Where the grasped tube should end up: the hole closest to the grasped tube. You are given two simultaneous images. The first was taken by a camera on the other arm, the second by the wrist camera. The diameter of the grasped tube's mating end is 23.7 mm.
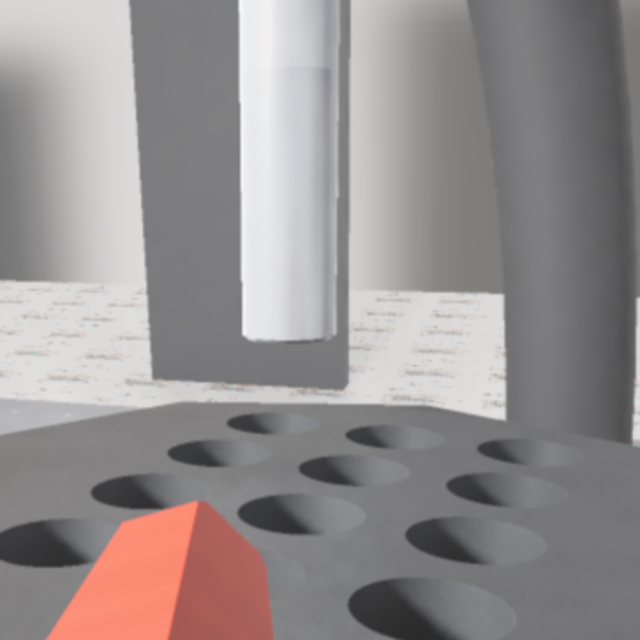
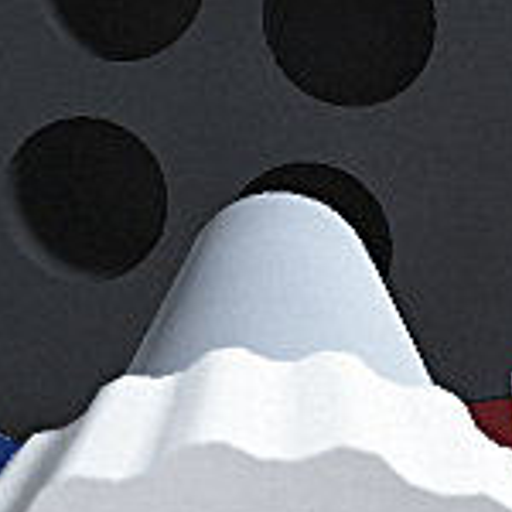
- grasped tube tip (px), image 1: [289, 337]
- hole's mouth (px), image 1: [272, 423]
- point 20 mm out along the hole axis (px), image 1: [273, 347]
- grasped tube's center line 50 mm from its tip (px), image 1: [289, 135]
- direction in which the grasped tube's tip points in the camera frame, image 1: [0.01, 0.97, 0.23]
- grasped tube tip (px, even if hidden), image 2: [278, 287]
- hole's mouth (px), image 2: [307, 248]
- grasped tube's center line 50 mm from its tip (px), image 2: [278, 383]
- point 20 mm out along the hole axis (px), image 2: [307, 268]
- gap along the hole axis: 22.5 mm
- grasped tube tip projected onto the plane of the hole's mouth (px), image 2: [281, 262]
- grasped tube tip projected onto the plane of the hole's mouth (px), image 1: [287, 422]
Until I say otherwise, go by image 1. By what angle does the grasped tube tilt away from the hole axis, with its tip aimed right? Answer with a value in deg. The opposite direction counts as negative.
1
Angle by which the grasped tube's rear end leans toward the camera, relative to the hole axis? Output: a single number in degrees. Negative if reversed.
0
